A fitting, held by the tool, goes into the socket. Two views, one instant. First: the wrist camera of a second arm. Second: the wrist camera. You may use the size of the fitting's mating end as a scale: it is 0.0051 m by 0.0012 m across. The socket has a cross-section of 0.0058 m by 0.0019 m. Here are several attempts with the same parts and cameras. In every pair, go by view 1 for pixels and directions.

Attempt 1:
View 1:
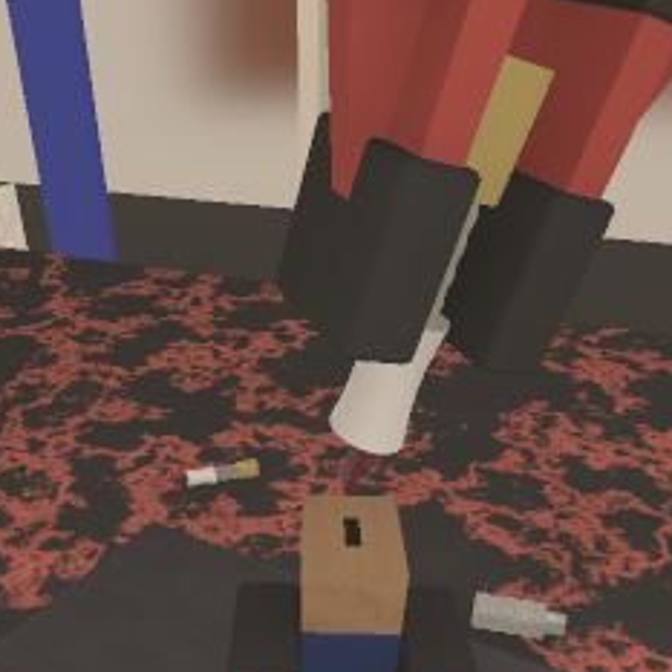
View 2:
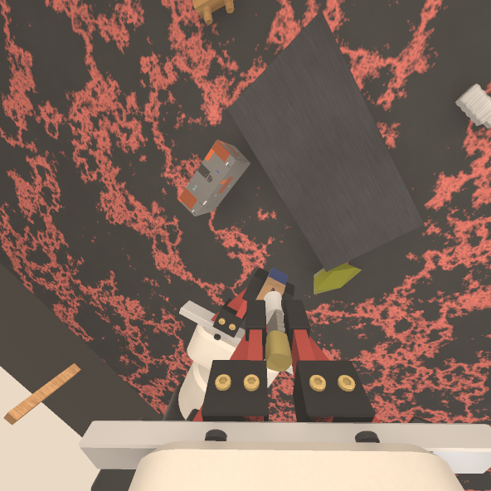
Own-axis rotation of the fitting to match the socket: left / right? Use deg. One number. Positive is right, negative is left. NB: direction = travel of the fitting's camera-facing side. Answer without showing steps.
-1.8

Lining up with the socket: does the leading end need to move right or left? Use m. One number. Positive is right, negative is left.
+0.001

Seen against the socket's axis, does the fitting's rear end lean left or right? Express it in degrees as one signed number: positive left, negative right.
-13.9

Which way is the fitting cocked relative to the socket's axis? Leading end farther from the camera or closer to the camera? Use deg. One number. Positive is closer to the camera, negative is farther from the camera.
+2.5

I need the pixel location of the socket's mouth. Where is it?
(352,532)

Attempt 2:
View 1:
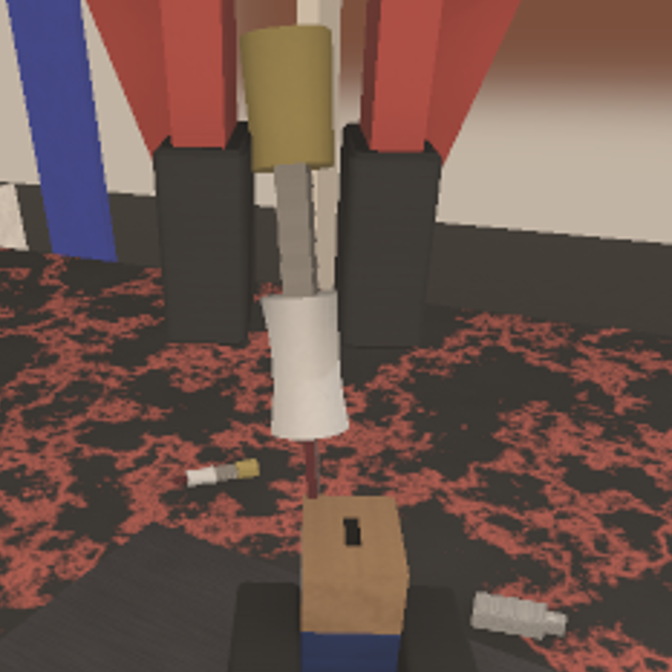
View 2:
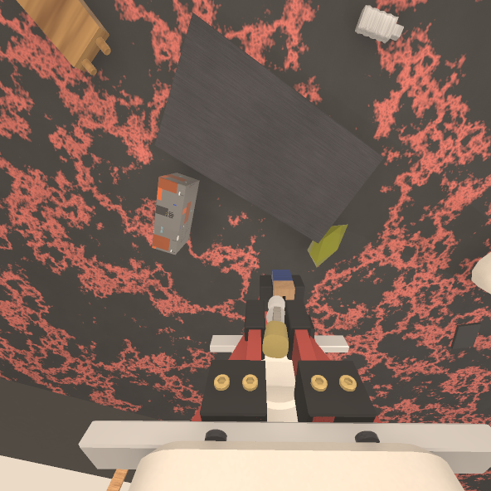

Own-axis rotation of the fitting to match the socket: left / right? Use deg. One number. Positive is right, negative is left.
+4.1

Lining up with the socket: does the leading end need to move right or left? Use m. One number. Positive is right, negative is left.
+0.005

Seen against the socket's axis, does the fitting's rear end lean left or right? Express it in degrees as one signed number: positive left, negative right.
+6.2

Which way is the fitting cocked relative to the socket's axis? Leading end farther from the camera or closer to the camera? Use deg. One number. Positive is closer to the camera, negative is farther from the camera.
+14.9

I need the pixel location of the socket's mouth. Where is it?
(352,532)

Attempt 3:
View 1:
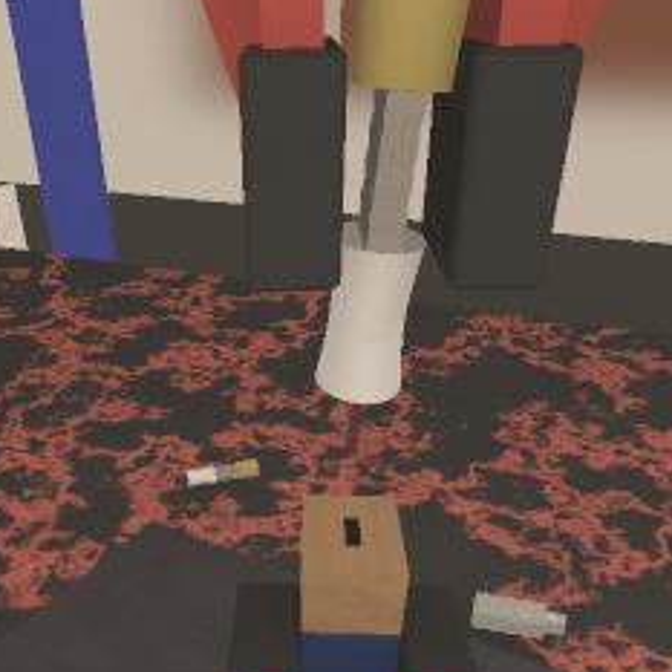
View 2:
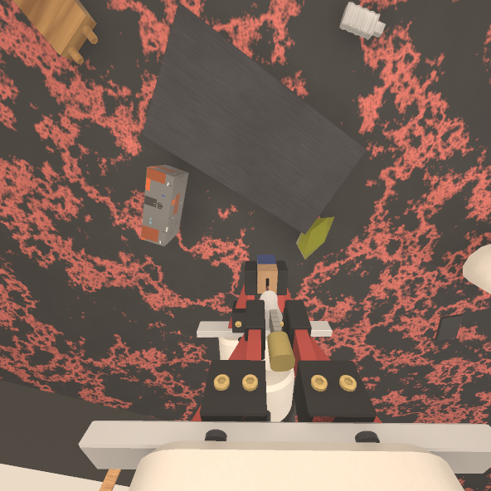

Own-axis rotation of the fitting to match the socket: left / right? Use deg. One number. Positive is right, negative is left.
-0.7

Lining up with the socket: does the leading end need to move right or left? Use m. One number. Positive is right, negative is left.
+0.001

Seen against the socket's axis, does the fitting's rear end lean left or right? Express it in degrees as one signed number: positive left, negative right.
-3.6

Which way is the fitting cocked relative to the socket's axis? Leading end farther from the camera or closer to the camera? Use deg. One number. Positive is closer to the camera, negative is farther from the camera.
-0.6

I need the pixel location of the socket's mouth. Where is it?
(352,532)

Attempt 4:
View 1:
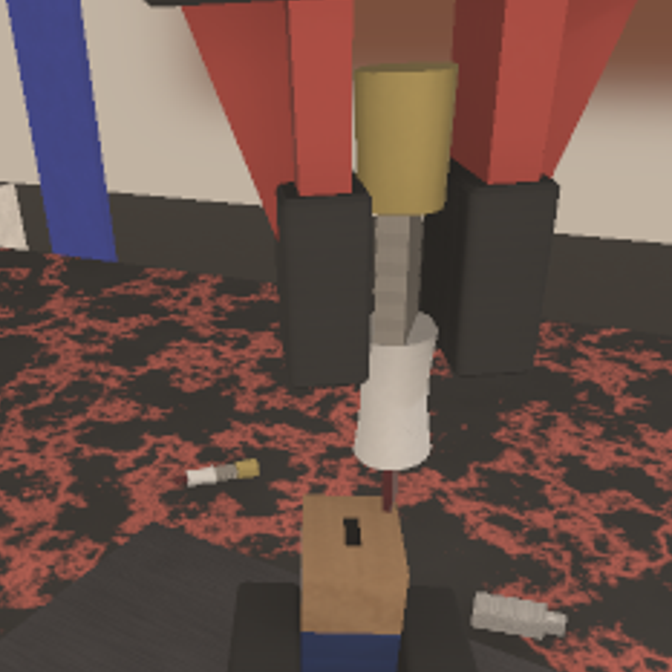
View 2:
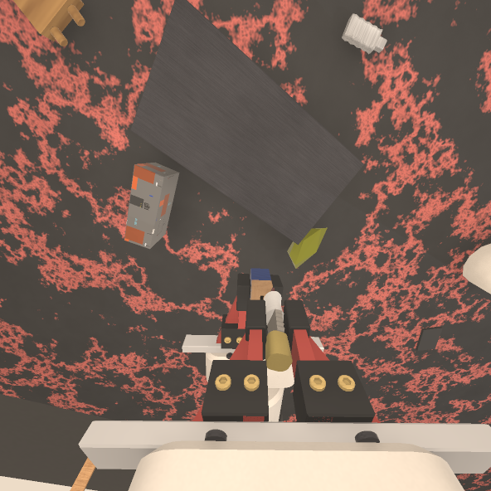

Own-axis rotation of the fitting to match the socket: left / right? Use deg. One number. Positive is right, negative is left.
+15.0

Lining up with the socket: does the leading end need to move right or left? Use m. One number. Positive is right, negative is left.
-0.004

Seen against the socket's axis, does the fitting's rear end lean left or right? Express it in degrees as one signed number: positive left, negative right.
+3.5

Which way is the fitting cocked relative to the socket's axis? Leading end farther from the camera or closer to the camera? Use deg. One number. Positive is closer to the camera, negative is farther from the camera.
-0.6

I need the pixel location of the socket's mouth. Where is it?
(352,532)
